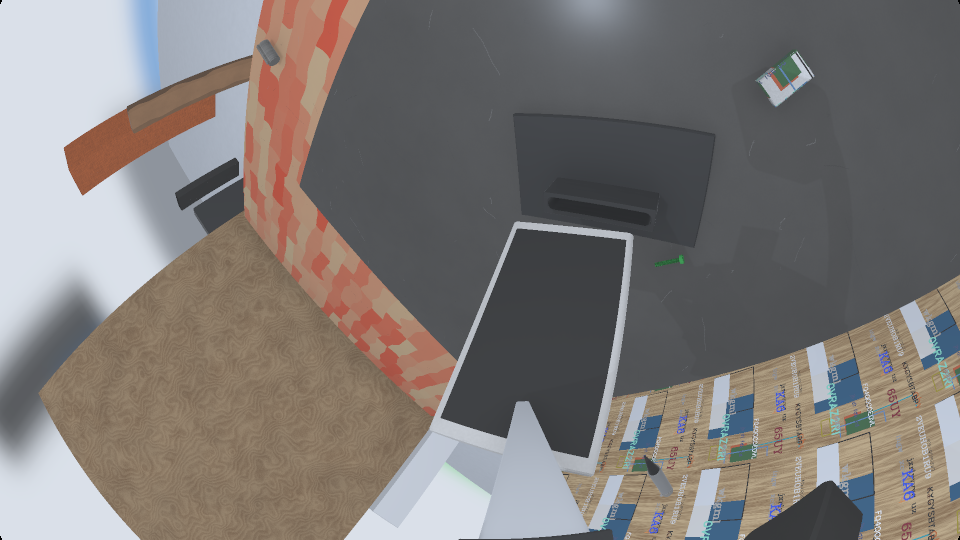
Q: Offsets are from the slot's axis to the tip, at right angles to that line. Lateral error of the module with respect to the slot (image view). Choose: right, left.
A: Left

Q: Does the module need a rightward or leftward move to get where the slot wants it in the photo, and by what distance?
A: Rightward, 6 mm

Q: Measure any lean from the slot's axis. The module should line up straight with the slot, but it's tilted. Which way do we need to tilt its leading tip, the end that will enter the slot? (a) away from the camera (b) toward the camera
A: a

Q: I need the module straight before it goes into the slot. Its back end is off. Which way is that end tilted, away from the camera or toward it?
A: Away from the camera.

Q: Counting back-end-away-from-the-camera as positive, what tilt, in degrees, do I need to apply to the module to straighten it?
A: -10 degrees

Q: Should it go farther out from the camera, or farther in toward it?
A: Farther out from the camera, 2 mm.

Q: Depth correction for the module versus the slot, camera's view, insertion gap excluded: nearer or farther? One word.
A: farther

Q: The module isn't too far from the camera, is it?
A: No, it isn't.

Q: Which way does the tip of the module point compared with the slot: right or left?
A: Left
